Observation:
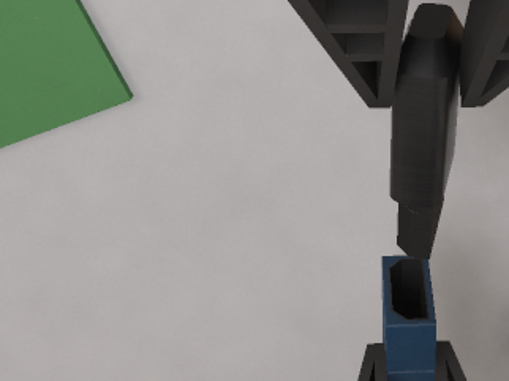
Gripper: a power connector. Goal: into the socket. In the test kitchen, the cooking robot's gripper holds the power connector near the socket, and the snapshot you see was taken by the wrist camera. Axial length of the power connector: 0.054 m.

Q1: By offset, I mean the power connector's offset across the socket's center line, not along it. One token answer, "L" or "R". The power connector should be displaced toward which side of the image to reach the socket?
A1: L

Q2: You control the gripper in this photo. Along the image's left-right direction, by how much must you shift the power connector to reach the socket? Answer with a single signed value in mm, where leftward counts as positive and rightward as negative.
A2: +3 mm

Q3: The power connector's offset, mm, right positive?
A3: 3 mm

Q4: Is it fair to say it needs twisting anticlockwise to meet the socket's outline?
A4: Yes

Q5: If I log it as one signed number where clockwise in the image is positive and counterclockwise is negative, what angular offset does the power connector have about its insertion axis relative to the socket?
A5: 15°

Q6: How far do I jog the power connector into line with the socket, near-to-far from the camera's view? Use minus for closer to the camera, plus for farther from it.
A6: +5 mm

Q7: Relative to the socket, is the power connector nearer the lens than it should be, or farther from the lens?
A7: Nearer

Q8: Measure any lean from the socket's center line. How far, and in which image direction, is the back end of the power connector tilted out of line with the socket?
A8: 2° to the right
